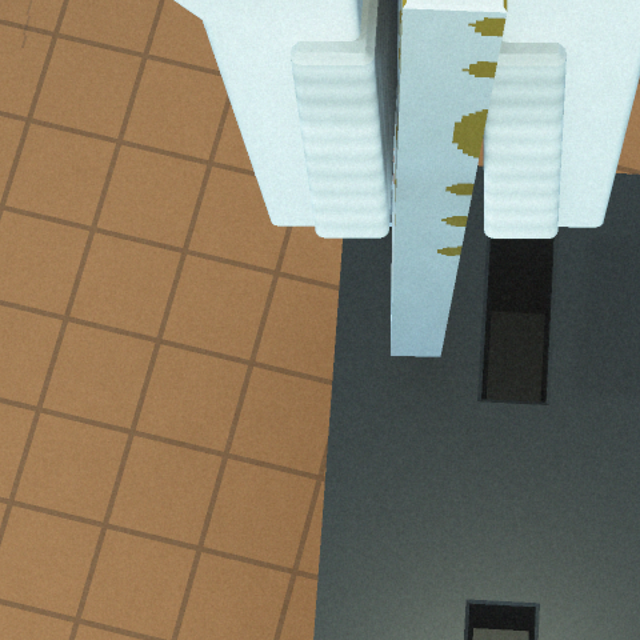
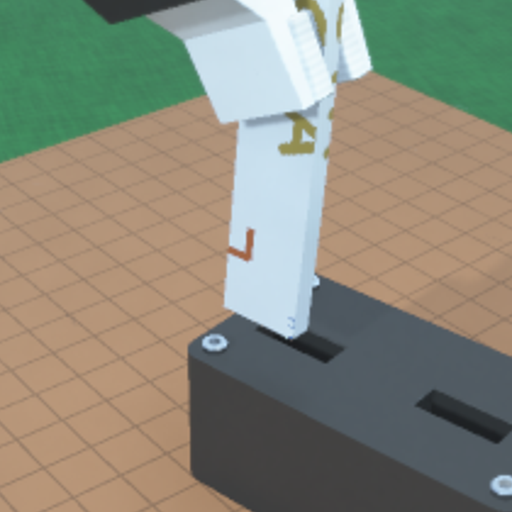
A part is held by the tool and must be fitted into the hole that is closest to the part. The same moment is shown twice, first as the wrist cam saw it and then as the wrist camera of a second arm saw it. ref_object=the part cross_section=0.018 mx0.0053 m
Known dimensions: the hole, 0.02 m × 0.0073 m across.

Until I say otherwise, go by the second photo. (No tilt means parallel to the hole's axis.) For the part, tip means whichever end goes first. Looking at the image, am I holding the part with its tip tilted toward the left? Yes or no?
Yes
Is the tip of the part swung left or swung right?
It's swung left.
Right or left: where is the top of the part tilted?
right
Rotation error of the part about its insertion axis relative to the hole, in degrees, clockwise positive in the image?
-3
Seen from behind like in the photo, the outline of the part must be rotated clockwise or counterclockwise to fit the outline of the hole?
clockwise
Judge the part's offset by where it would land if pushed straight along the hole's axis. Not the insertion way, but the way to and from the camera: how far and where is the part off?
8.1 mm too close to the camera
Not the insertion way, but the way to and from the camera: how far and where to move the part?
8.1 mm farther from the camera
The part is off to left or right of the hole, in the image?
Left
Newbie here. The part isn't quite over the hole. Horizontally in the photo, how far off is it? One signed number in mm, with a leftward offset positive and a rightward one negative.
+7.5 mm
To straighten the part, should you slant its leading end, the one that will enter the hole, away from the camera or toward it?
away
